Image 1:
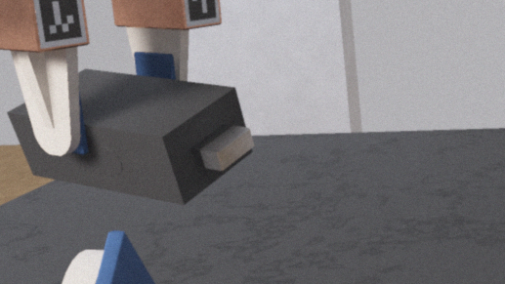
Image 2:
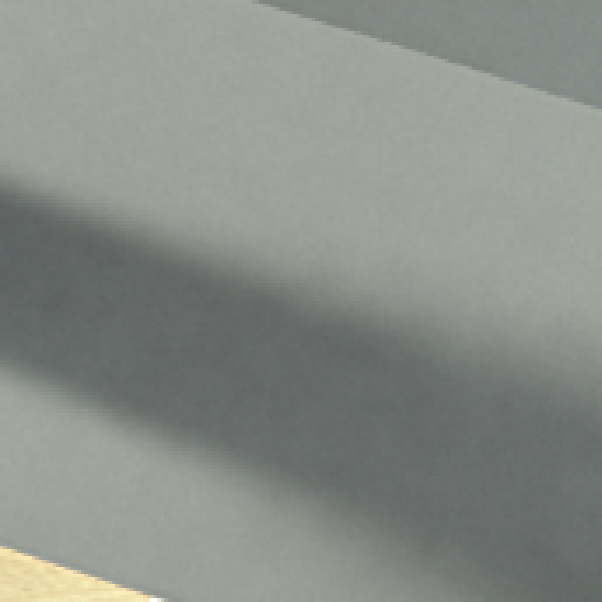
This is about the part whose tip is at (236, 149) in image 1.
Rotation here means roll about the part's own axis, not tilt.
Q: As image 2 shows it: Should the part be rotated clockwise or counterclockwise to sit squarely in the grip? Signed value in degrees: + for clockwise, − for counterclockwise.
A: -16

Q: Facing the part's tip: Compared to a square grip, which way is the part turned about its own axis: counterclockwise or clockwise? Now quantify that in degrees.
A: Counterclockwise, 16°

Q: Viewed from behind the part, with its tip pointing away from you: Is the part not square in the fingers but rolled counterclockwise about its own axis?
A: No
